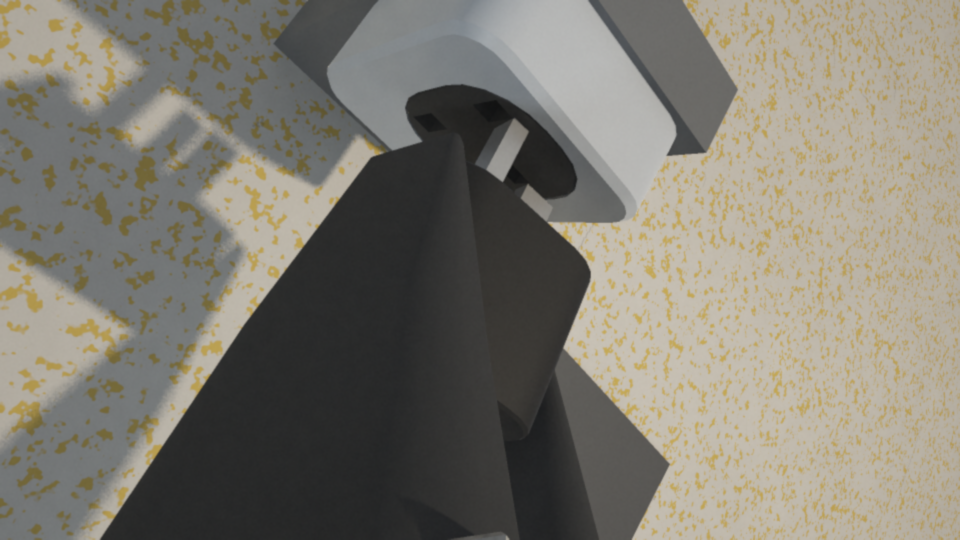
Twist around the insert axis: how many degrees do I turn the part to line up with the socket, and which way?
9°, clockwise

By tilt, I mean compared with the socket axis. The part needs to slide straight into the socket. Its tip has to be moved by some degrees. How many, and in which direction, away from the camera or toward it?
10 degrees, toward the camera.

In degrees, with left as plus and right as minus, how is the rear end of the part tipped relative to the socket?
-3°

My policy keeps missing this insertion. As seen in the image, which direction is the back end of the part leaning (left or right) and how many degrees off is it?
Right, 3 degrees

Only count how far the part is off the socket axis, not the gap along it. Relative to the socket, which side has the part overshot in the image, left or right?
Right

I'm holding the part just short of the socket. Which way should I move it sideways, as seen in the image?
Left.

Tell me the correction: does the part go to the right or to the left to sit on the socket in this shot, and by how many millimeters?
To the left, 7.2 millimeters
